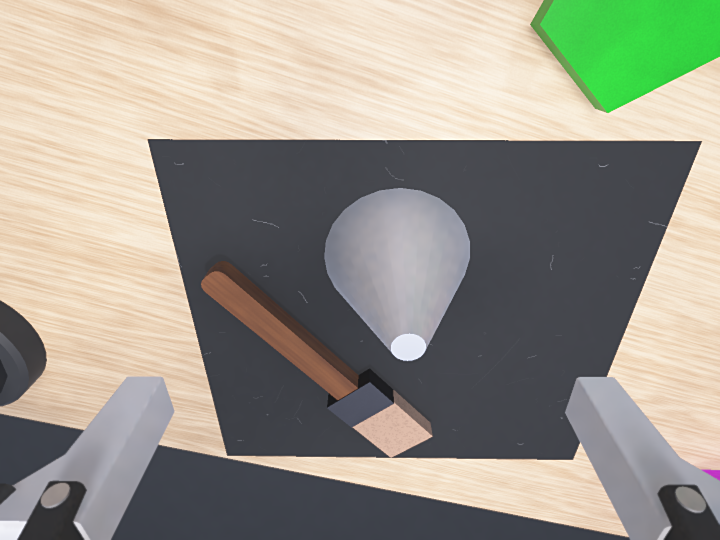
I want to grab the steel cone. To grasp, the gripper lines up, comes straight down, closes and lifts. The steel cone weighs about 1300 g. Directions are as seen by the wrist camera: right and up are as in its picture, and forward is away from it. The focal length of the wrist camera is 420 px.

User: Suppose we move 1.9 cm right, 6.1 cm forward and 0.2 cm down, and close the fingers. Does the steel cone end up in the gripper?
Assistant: No.

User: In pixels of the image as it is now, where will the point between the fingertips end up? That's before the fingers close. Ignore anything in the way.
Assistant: [410, 356]

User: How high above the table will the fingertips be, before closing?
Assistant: 8.2 cm

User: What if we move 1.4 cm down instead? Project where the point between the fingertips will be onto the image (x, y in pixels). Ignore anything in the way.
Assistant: [368, 448]

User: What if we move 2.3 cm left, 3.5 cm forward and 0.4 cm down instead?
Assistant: [299, 378]

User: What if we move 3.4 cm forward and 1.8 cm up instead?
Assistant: [366, 313]

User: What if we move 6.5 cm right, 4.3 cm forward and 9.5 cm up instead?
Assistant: [542, 100]

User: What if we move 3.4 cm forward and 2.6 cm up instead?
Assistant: [366, 289]

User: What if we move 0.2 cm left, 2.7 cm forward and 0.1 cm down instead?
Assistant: [359, 375]

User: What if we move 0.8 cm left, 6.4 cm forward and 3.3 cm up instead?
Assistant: [344, 269]
